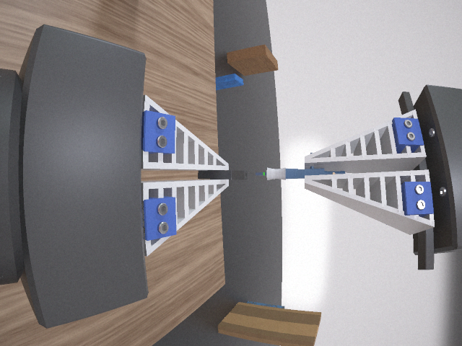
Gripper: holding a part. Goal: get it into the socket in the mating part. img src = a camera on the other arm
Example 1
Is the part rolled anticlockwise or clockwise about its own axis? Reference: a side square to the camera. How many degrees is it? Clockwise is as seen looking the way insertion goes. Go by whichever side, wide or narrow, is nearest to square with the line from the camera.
Unclear from this view: probably between 27 deg clockwise and 51 deg anticlockwise. I'd look again from closer, or from another side.
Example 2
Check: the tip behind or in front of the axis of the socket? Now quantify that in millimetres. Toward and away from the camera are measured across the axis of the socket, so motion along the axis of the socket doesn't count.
Hard to tell from this view: somewhere between 5.0 mm in front and 7.0 mm behind. A closer look or another angle would help.
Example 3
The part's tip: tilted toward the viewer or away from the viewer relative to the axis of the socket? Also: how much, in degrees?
Toward, 1 deg
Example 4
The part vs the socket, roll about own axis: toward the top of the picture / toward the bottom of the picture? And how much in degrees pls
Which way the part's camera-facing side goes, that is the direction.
Unclear from this view: somewhere between 9 deg up and 69 deg down. A closer look or another angle would help.
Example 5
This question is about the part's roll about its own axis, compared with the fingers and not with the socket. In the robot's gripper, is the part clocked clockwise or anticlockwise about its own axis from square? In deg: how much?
Hard to tell from this view: probably between 9 deg anticlockwise and 86 deg anticlockwise. I'd look again from closer, or from another side.
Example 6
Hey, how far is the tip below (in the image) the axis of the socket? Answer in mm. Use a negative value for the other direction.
-0.8
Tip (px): (255, 173)
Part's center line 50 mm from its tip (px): (340, 173)
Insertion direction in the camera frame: [-0.96, -0.01, 0.27]
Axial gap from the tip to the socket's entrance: 5.5 mm
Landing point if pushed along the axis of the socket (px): (247, 173)
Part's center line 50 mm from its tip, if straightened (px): (340, 174)
